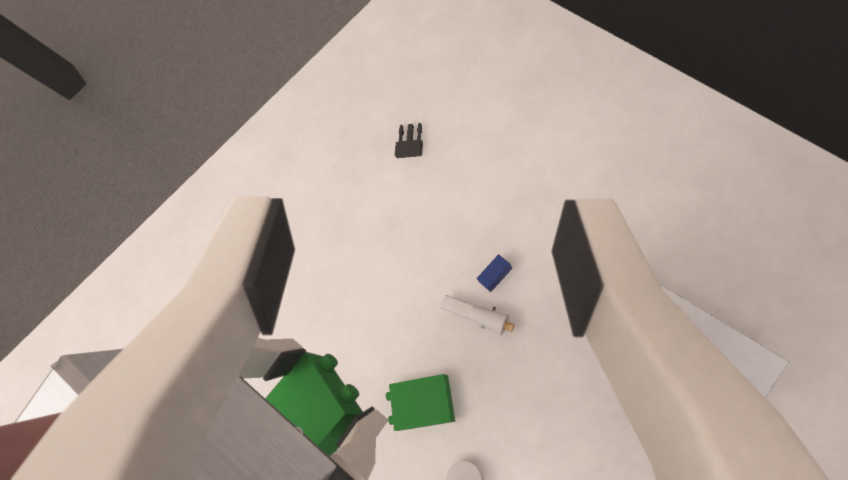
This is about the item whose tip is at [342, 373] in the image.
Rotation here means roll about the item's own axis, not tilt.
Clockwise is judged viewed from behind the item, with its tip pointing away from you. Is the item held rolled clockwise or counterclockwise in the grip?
Counterclockwise

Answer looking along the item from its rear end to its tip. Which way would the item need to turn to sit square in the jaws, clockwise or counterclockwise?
Clockwise
